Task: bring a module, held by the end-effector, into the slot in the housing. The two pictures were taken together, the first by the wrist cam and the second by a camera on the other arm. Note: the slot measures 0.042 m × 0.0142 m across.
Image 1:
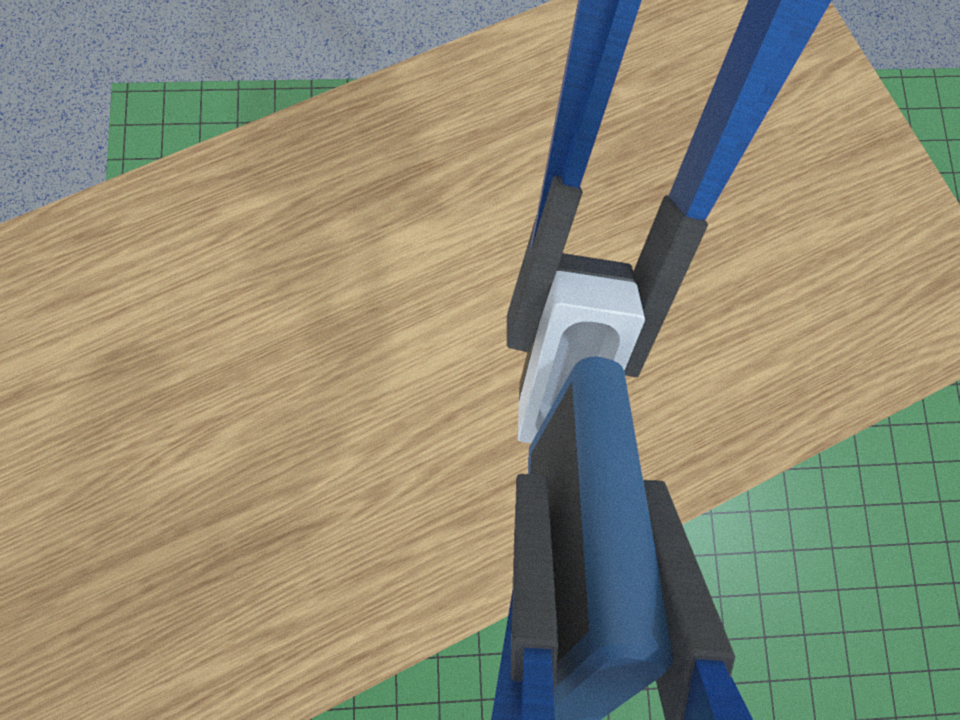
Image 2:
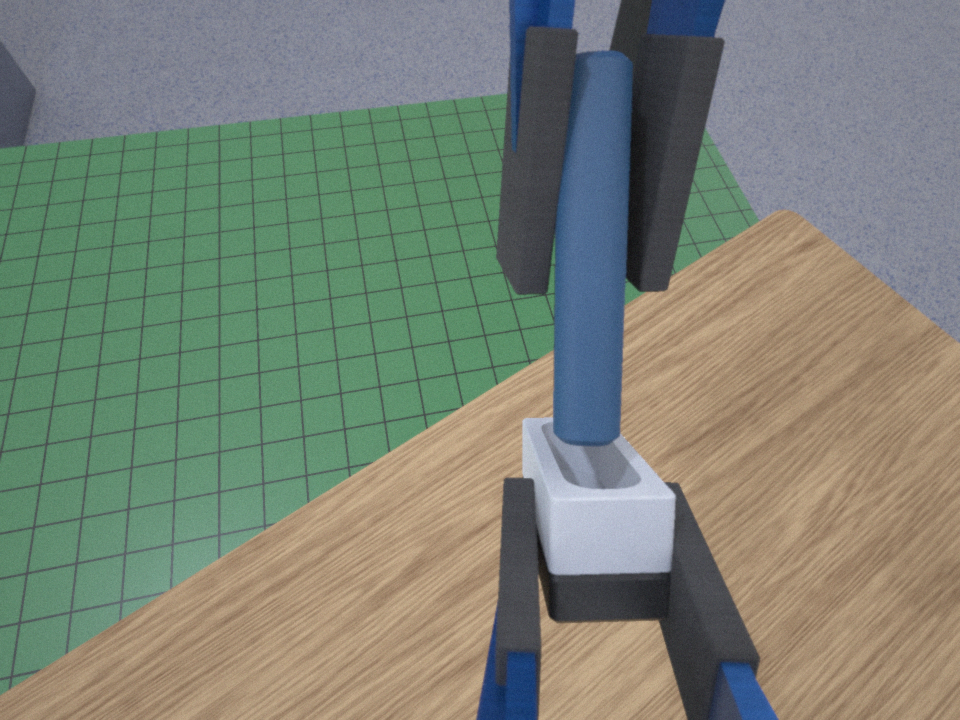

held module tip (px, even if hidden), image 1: (572, 411)
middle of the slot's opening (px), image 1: (574, 386)
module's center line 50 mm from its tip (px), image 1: (585, 605)
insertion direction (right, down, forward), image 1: [0.07, -0.66, 0.75]
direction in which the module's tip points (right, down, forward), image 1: [0.07, -0.66, 0.75]
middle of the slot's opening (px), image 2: (584, 449)
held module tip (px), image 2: (582, 417)
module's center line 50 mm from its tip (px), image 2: (587, 173)
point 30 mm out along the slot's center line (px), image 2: (587, 305)
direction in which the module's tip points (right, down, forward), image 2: [0.01, 0.98, 0.18]
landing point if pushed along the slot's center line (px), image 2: (581, 444)
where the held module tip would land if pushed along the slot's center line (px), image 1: (571, 394)
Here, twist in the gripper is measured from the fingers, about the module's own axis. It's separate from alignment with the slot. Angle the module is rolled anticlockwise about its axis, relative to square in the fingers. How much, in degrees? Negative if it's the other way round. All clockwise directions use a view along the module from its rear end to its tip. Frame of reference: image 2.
-17
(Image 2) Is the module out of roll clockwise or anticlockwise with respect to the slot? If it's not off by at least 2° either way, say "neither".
clockwise
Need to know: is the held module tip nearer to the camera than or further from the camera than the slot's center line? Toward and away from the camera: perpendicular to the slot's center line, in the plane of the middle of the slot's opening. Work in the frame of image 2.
further
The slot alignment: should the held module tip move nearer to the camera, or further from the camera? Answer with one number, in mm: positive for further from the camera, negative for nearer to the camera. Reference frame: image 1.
-3.0
